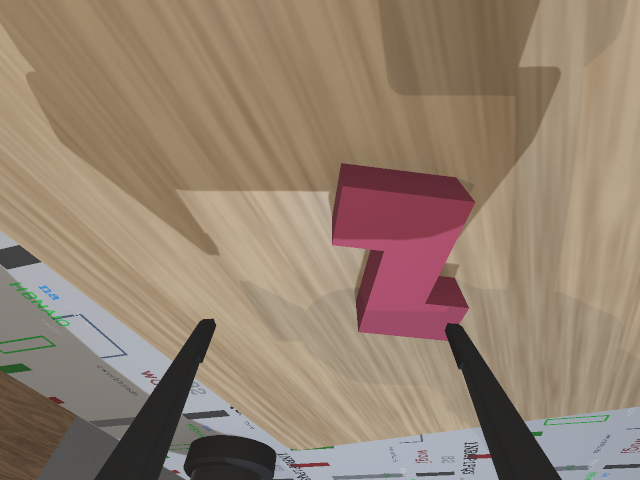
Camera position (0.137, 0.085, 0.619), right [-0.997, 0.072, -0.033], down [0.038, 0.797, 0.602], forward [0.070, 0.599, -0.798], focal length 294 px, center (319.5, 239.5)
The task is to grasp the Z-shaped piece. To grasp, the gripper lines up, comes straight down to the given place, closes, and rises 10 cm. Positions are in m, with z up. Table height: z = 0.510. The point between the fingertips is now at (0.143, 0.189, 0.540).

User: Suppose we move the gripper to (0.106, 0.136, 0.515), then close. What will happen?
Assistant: It slips out as the fingers close.

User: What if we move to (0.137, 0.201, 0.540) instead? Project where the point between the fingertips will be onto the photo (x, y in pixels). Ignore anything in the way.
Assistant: (343, 341)

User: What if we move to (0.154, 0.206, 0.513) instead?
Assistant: (309, 302)

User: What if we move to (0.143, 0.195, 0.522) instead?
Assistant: (330, 301)
